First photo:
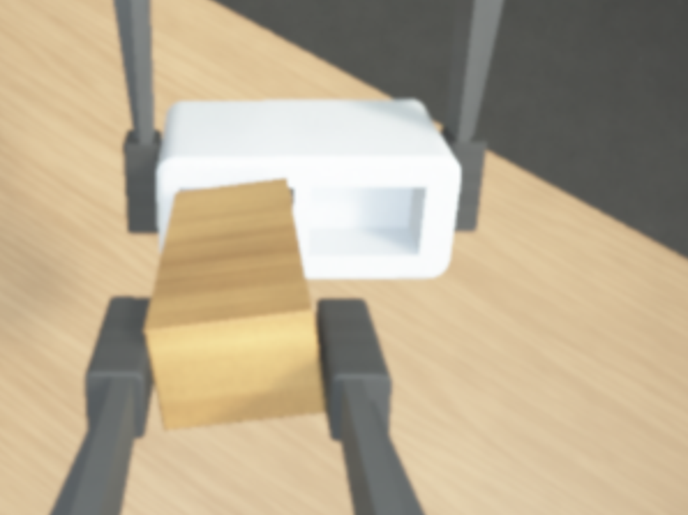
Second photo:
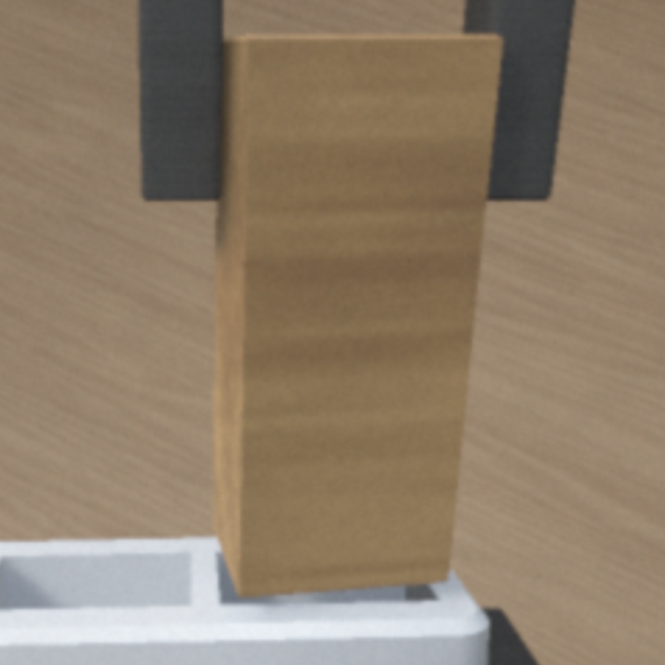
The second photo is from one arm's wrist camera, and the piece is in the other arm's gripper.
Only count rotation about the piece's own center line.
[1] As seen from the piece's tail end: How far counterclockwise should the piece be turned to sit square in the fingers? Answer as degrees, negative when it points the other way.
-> -8

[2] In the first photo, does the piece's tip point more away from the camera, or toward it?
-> away

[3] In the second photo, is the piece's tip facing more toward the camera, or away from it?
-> away
